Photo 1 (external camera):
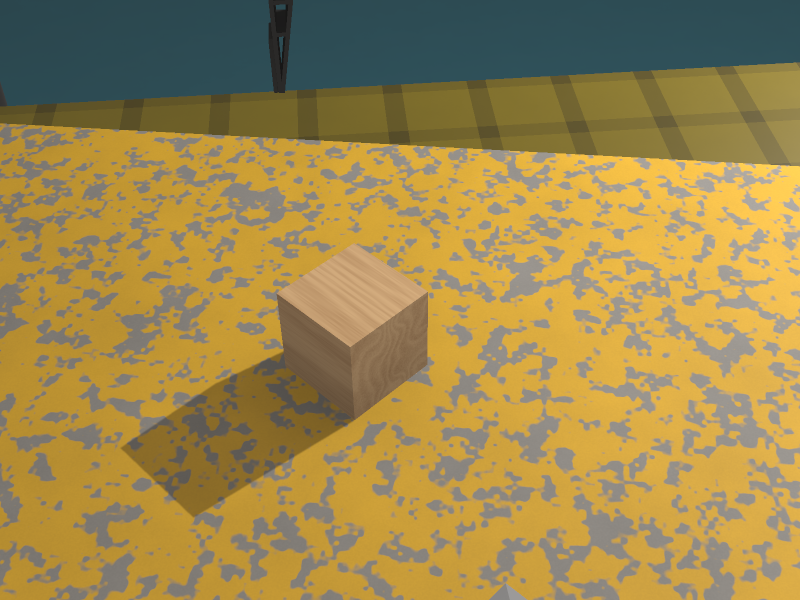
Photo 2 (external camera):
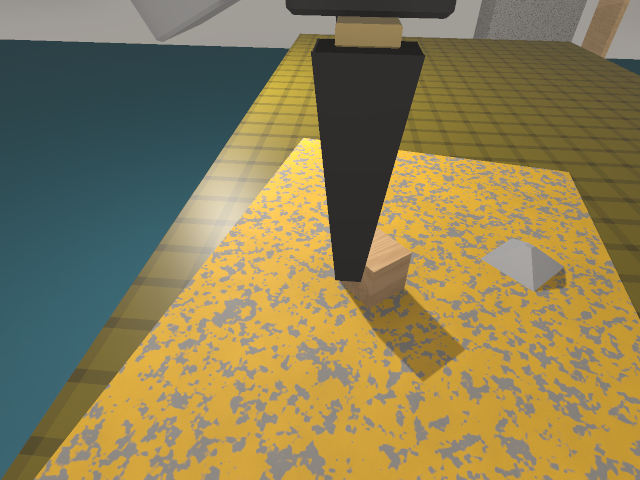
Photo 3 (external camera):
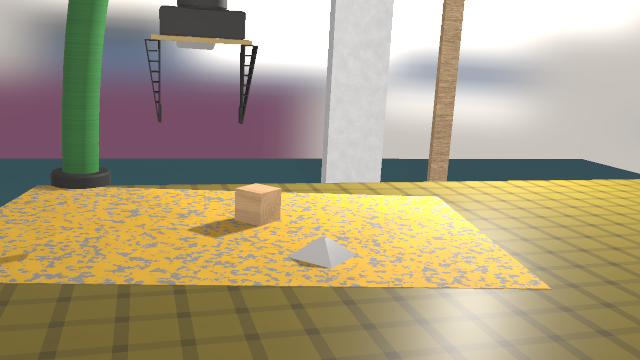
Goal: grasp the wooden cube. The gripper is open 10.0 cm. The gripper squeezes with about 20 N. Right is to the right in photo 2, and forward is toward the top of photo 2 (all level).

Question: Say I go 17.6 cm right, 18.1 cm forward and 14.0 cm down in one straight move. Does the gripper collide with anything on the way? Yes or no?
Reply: Yes
